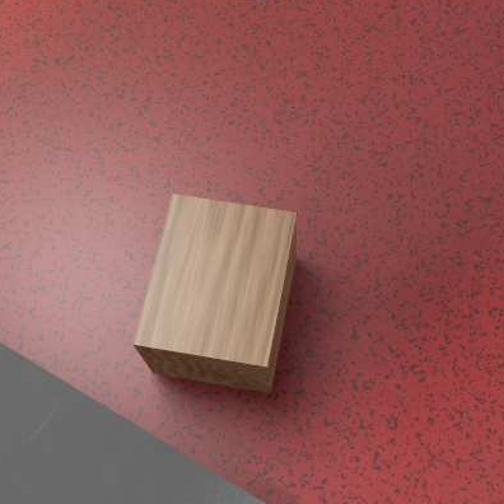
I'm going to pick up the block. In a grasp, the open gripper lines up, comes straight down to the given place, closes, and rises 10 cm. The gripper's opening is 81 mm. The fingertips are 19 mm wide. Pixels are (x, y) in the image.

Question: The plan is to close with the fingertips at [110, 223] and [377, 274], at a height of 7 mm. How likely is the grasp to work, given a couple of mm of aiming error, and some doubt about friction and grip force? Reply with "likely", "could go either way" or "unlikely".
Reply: likely
